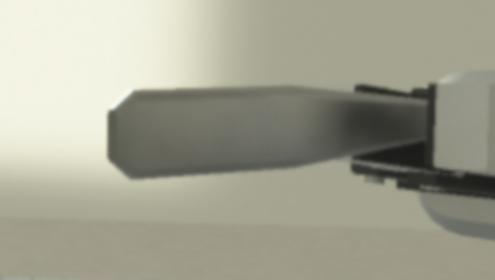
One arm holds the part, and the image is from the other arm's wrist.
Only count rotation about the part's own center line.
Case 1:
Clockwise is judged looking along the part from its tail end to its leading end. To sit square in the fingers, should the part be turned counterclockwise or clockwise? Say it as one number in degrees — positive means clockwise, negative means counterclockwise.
5
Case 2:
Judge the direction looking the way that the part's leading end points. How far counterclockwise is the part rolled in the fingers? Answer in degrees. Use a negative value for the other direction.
5
